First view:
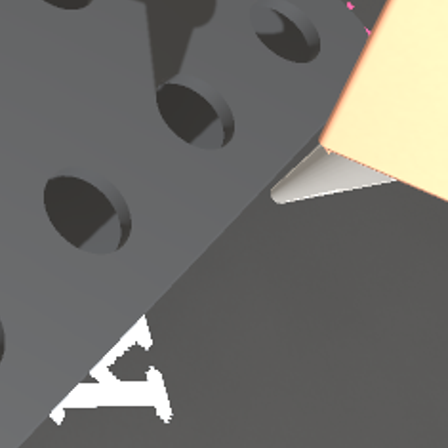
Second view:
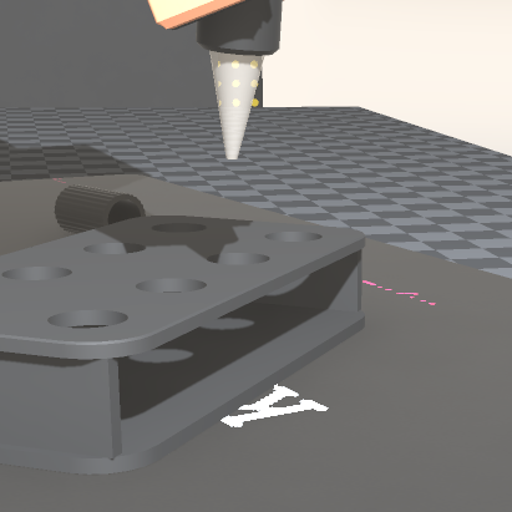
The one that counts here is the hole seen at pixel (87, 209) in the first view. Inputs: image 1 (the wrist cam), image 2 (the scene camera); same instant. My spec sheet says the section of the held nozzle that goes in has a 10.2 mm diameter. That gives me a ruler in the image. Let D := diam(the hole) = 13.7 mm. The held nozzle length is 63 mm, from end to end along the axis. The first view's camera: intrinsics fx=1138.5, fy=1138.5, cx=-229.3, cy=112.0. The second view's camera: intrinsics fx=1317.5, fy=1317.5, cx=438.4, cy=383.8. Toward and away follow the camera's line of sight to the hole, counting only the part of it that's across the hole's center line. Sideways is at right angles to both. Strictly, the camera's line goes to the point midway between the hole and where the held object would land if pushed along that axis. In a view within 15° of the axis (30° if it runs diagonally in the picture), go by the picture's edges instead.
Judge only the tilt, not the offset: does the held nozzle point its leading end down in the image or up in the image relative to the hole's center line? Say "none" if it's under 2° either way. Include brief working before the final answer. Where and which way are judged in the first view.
Leading end at (277, 195)
10 mm back along its center line: (339, 164)
If it were straight, that would be at (335, 155)
The difference has a component of 10.0 px down in the image
At about 9.4 px/mm, that's 10.0 / 9.4 = 1.1 mm
Its tail end leans asin(1.1 / 10) = 6° that way, so its leading end points up in the image
=> up

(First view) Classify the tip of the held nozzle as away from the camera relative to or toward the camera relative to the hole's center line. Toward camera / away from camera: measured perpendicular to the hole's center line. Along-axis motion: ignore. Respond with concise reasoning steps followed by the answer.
The first view: leading end at (277, 195), hole at (87, 209)
The second view: leading end at (231, 158), hole at (171, 285)
Let g be the gap along the axis, d the offset away from the first view's camera, and s the offset downward in the first view
s ≈ 13.1 mm
In the first view it looks 17.7 mm out along the axis: 0.67 g + 0.74 d - 0.04 s = 17.7
In the second view it looks 23.5 mm out along the axis: 0.98 g + 0.17 d - 0.11 s = 23.5
Solving: g = 25.1 mm, d = 1.9 mm
=> away
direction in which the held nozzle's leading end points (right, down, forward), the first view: [-0.32, 0.41, 0.85]
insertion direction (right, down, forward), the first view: [-0.29, 0.51, 0.81]
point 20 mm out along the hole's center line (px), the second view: (167, 182)
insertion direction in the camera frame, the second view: [-0.02, 0.96, 0.28]
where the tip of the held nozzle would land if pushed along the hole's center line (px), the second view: (234, 290)
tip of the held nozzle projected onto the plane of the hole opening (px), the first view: (159, 278)

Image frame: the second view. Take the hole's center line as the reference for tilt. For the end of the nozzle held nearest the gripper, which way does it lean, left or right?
right

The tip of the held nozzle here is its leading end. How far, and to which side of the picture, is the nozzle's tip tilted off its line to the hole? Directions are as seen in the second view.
4° to the left
